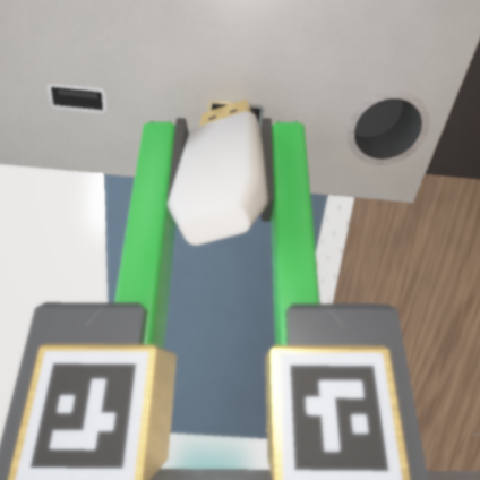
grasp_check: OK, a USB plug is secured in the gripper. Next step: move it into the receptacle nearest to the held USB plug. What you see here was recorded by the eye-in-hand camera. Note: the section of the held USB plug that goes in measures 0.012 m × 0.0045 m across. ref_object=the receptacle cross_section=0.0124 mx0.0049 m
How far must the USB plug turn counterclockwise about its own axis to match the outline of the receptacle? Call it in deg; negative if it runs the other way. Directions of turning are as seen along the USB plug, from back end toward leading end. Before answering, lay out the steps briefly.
Across its leading end, its midline runs from (205, 121) to (249, 106)
Matched to the receptacle, that would run from (203, 111) to (250, 116)
So it's rolled about 25° counterclockwise
Answer: -25

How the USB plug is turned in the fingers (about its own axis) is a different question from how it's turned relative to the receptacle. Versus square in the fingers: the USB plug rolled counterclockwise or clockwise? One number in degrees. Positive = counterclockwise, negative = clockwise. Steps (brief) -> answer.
Across its leading end, its midline runs from (205, 121) to (249, 106)
Square in the fingers, that would run from (203, 114) to (250, 114)
So it's rolled about 19° counterclockwise
Answer: 19

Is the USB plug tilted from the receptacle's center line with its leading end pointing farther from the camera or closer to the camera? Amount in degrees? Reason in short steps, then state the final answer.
If it were straight, the USB plug would be seen about 22° from end-on
It's seen about 21° from end-on
Its back end leans 22 - 21 = 1° closer to the camera, so its leading end points farther from the camera
Answer: 1 degree farther

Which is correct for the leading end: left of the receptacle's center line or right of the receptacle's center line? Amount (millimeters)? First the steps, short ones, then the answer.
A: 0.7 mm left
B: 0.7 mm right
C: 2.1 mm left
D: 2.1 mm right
Leading end at (227, 114), receptacle at (235, 114)
Gap along the axis ≈ 0.2 mm
Pushed straight in, it lands at (227, 113)
Its miss has a component of 8.4 px left
Scale that way ≈ 3.96 px/mm
Offset = 8.4 / 3.96 = 2.1 mm
Answer: C

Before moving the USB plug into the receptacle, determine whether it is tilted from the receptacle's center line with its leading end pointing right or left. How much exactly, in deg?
0 degrees

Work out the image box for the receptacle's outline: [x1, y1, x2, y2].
[210, 102, 261, 126]

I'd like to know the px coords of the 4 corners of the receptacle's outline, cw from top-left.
(211, 102), (261, 108), (258, 126), (210, 121)

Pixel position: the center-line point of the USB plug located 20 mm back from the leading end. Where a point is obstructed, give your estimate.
(223, 149)

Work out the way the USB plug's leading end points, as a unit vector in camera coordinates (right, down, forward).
[0.00, -0.49, 0.87]

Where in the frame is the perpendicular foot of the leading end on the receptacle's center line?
(235, 115)

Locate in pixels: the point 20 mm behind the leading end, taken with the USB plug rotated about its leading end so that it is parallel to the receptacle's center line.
(223, 151)
